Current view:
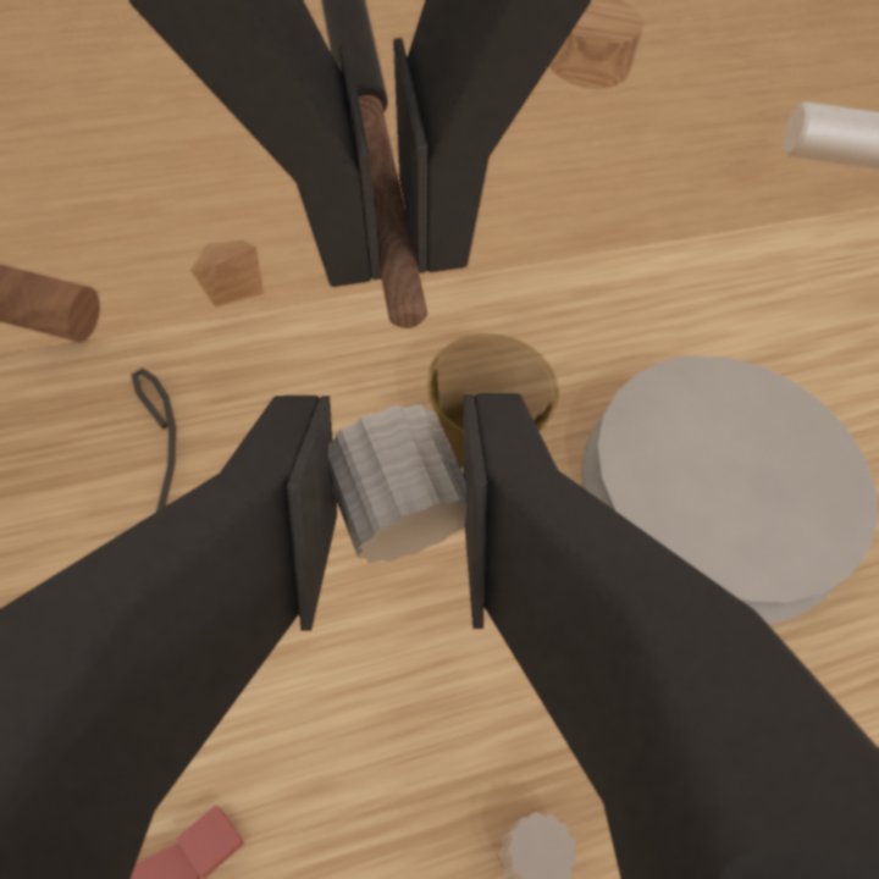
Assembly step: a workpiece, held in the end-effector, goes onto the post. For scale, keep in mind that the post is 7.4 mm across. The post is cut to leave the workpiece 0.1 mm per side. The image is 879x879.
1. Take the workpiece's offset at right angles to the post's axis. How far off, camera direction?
1.5 mm too far from the camera.
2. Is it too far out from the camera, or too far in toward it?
Too far out from the camera, 1.5 mm.
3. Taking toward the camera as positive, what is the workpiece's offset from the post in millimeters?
-1.5 mm
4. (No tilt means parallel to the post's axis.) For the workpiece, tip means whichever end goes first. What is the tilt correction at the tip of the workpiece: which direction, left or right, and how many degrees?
Right, 12°
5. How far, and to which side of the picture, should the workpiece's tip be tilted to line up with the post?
12° to the right
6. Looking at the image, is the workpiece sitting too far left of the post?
Yes
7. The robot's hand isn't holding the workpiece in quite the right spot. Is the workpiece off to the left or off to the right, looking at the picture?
It's off to the left.
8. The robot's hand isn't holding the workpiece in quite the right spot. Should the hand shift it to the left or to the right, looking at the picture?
It should shift it to the right.
